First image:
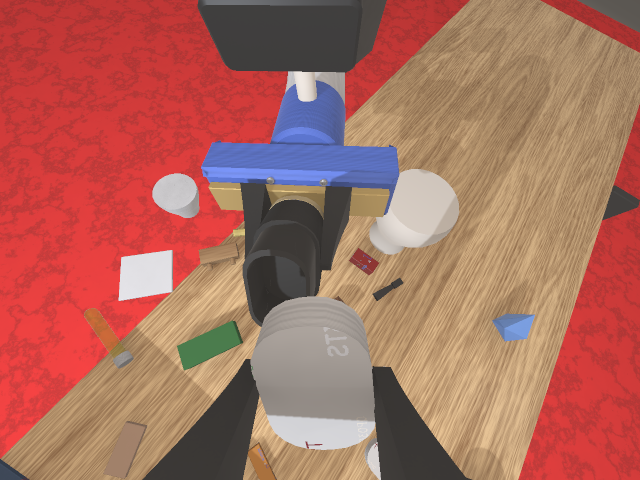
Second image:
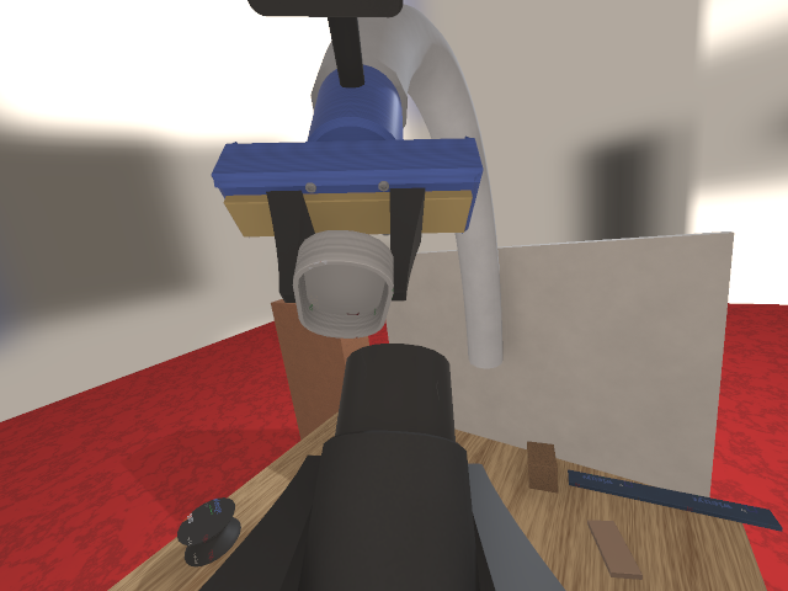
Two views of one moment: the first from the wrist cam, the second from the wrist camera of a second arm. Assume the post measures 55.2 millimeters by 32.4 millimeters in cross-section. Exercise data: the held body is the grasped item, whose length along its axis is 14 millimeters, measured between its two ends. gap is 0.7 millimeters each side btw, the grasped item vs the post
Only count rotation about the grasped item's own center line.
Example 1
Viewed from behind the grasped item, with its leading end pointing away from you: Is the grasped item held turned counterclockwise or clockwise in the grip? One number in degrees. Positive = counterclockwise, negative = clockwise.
10
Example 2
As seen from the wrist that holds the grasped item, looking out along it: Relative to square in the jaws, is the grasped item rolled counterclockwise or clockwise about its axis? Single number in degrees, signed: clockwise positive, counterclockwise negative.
-10
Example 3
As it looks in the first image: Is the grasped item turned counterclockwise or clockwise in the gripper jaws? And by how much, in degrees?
Counterclockwise, 10 degrees
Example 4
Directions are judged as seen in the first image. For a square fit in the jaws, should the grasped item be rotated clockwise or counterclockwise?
Clockwise
